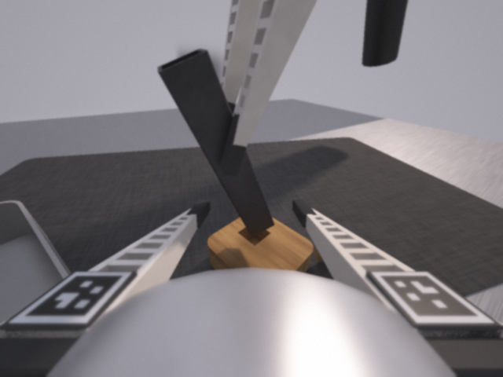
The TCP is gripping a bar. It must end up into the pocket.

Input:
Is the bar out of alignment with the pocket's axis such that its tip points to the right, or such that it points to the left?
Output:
right
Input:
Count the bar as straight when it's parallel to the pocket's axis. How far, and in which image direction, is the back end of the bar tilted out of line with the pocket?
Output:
18° to the left
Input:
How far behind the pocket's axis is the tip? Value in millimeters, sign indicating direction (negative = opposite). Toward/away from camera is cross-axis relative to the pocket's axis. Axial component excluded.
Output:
-7.6
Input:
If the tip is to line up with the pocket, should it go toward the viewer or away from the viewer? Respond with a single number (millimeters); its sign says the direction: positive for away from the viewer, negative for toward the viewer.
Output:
+7.6
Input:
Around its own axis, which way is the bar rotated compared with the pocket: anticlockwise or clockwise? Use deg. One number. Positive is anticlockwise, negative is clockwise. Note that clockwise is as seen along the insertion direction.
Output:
-25
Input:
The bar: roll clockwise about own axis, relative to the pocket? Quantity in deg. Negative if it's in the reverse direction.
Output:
+25
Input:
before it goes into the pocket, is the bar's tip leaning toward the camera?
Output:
no
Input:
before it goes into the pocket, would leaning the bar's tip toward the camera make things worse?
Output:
no
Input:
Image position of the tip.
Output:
(258, 222)
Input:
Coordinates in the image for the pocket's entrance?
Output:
(254, 232)
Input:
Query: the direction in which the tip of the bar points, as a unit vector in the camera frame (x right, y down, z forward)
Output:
[0.30, 0.69, 0.66]
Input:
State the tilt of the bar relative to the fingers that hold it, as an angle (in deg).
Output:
38°
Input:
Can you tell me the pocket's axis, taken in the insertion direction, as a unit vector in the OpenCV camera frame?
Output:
[-0.03, 0.84, 0.54]
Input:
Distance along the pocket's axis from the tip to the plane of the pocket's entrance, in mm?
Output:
19.6 mm
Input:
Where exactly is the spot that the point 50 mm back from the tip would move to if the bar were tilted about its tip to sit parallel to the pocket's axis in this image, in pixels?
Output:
(262, 163)
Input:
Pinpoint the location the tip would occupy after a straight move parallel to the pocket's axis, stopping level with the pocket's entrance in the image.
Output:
(257, 239)
